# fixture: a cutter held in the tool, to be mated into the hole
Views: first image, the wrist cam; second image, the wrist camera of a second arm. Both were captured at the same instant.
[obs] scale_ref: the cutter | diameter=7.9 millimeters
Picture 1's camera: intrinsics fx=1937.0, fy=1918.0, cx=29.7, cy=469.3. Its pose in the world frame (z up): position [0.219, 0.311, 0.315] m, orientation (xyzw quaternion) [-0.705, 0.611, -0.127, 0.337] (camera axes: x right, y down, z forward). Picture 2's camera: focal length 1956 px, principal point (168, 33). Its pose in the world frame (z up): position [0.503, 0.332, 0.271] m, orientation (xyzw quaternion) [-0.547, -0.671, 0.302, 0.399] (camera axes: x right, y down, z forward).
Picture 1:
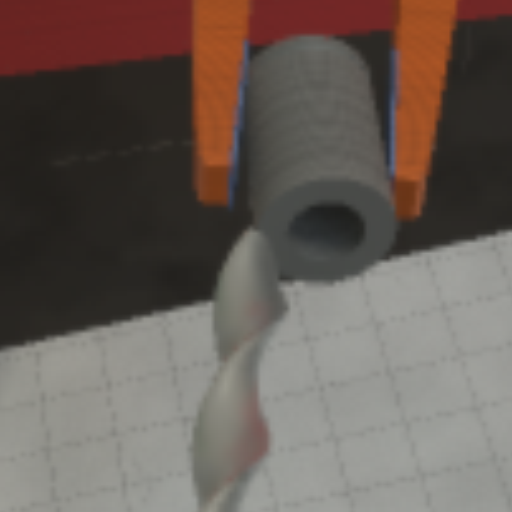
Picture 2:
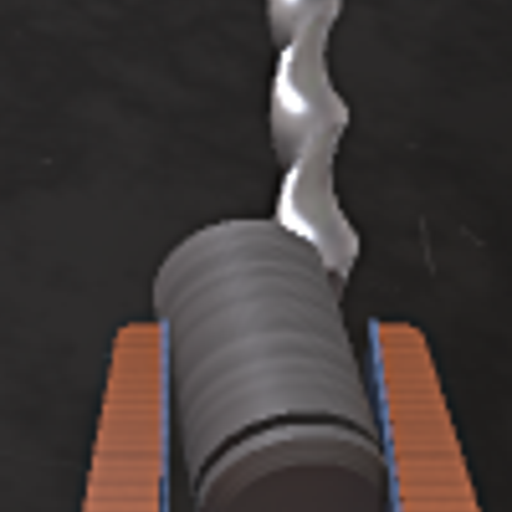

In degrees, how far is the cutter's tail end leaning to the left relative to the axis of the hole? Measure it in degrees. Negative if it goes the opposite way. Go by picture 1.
+10
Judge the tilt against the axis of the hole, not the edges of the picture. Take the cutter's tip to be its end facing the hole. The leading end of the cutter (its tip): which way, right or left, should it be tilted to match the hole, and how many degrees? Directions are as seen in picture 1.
Left, 10°
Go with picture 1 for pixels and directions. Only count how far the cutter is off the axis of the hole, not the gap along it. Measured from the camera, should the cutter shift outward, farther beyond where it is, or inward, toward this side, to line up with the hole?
Inward
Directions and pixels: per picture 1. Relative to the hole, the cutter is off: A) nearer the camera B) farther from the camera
B
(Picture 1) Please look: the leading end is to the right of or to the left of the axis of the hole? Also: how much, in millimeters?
left, 7.5 mm
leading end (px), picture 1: (258, 256)
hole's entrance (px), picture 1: (326, 232)
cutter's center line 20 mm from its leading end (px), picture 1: (239, 386)
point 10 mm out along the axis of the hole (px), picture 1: (336, 295)
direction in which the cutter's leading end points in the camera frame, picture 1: [0.17, -0.74, 0.65]
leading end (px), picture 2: (318, 301)
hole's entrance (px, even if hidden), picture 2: (240, 287)
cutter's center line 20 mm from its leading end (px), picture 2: (311, 161)
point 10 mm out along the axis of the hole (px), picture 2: (221, 214)
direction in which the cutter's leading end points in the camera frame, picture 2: [-0.03, 0.56, -0.83]
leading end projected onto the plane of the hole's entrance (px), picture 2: (320, 304)
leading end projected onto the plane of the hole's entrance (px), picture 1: (257, 253)
